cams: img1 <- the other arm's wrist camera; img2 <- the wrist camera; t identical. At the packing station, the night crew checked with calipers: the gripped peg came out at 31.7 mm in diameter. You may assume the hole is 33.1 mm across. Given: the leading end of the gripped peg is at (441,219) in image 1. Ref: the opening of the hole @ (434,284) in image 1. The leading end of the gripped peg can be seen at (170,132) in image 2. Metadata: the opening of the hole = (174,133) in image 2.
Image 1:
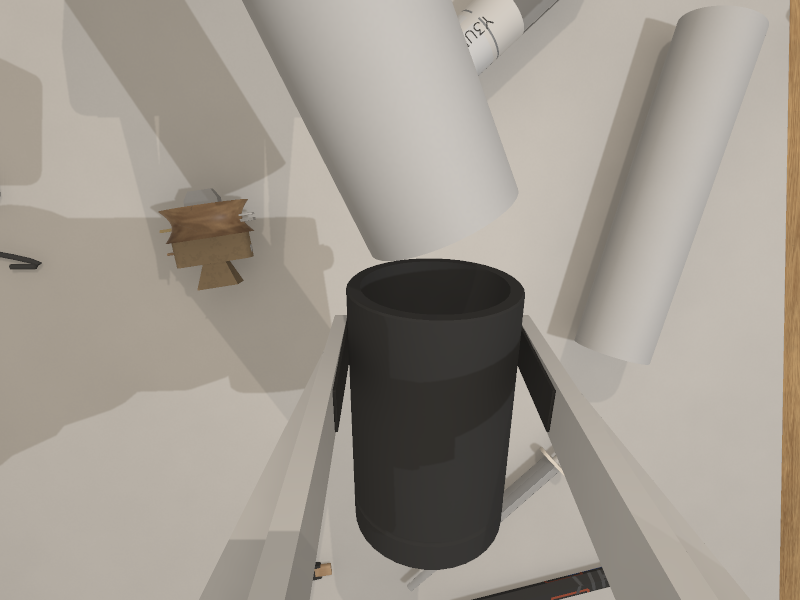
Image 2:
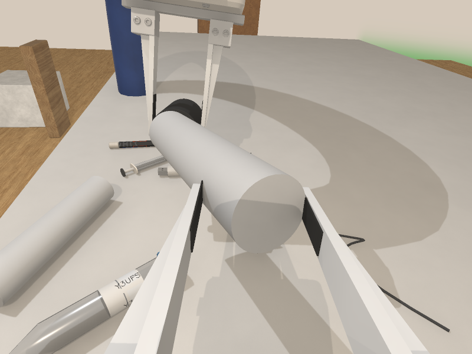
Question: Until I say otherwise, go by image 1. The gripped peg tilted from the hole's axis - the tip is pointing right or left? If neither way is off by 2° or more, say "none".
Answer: Right
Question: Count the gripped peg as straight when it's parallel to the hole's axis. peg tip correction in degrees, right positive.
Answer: -24.3
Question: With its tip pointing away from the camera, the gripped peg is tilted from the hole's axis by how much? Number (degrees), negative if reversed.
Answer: 5.1
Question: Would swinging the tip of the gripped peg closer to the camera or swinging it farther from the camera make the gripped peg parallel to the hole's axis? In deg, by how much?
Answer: 5.1° closer
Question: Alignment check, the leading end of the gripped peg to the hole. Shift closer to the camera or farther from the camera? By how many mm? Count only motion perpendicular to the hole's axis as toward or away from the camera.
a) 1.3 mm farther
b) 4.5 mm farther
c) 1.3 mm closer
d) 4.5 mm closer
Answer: b
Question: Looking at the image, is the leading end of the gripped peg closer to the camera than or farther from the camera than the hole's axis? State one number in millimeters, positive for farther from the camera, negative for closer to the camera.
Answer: -4.5
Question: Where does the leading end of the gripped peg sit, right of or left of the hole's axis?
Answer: Right
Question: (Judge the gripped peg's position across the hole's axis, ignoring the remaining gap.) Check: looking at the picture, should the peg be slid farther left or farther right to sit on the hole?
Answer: Farther left
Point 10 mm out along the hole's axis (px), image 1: (435,240)
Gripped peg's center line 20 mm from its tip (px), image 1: (400,124)
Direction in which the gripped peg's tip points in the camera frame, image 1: [0.42, 0.82, 0.39]
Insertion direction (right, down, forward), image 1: [0.00, 0.92, 0.38]
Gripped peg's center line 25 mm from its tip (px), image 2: (180,140)
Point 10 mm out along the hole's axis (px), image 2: (172,136)
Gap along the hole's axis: 15.6 mm
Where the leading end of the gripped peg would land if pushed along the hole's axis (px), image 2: (173,127)
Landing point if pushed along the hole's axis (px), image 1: (438,291)
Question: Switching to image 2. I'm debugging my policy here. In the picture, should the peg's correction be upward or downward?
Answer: Downward
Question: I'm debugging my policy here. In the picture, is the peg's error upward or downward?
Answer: Upward
